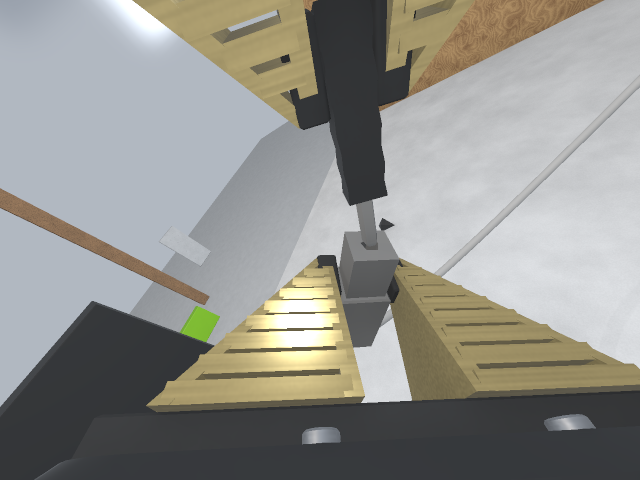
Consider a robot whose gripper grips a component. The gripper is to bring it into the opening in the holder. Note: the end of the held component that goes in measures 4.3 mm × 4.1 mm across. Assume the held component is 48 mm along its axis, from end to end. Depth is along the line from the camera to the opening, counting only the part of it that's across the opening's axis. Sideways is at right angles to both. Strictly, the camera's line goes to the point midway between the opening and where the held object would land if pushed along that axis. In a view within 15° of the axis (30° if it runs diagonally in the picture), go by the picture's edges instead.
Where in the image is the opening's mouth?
(370, 244)
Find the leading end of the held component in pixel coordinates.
(370, 243)
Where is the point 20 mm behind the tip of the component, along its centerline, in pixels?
(360, 174)
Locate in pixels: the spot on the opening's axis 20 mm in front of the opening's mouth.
(387, 176)
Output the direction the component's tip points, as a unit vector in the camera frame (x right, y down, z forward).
[0.26, 0.80, 0.54]
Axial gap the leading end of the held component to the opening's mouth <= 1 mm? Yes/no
yes
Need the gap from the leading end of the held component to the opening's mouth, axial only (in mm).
0.6
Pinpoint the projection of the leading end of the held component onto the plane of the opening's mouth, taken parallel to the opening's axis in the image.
(370, 245)
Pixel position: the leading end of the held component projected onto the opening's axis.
(370, 243)
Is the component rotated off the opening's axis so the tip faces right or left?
right
